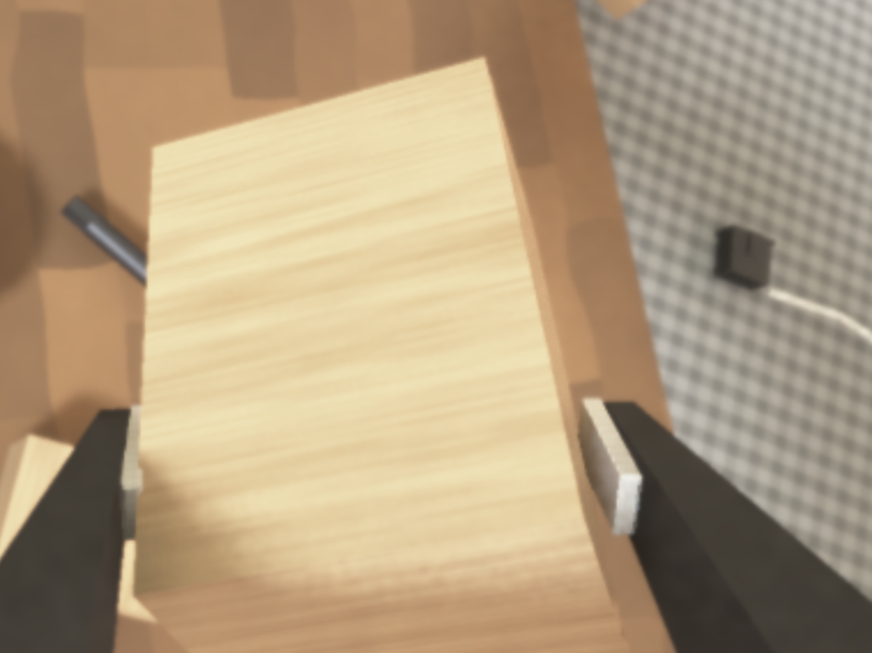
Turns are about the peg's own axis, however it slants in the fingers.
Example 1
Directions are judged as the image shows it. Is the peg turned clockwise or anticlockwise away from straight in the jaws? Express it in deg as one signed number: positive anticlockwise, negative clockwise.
20

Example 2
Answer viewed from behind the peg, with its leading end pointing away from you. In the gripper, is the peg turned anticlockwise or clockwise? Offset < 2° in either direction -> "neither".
anticlockwise

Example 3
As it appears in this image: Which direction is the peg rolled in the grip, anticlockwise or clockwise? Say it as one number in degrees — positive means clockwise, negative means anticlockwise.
-20

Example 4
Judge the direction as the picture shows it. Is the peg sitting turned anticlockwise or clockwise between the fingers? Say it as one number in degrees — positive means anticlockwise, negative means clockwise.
20
